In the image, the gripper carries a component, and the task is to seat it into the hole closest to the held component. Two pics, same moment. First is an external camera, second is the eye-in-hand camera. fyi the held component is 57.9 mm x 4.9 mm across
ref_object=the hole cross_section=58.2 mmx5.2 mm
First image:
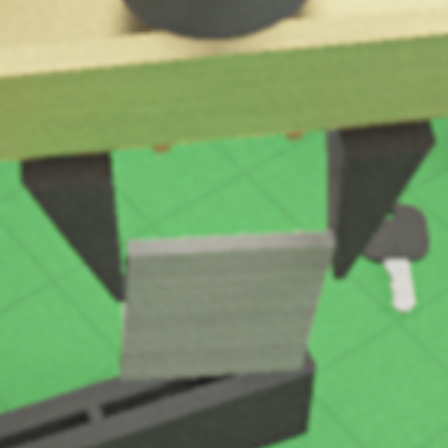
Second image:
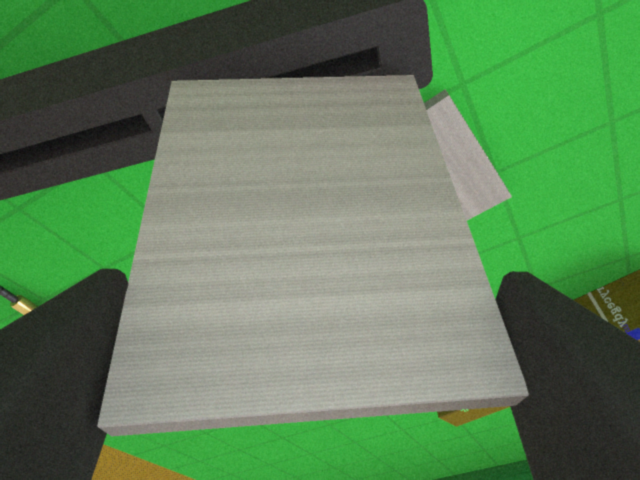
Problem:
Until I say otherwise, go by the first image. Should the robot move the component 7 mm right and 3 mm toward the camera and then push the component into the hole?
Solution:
Not yet. That move goes the wrong way. Tilt the component's rear end 3° left and 8° away from the camera, pivoting on its leading end. Turn it 16° counterclockwise, as seen from its rear end. Move the component 7 mm left and 3 mm toward the camera. Then slide it straight in.

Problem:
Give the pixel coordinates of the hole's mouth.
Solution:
(187, 383)

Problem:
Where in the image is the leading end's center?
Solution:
(210, 368)

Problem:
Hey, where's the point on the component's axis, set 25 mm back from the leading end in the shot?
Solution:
(216, 331)

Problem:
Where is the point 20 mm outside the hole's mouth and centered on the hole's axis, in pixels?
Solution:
(188, 346)

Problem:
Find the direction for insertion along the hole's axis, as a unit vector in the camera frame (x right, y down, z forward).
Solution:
[-0.01, 0.62, 0.79]

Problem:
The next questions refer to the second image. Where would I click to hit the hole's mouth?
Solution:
(265, 89)

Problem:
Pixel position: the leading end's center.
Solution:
(295, 86)

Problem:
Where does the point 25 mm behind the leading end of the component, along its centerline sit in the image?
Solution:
(300, 156)

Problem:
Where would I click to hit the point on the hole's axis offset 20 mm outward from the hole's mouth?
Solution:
(261, 131)

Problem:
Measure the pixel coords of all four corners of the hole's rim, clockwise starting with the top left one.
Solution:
(155, 110), (376, 47), (380, 68), (166, 127)

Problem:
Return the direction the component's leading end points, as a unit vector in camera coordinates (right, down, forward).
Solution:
[-0.08, -0.80, 0.60]

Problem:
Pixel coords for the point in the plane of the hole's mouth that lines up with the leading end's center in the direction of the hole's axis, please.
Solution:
(295, 80)

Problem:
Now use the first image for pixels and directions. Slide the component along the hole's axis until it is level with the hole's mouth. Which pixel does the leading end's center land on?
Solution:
(210, 374)
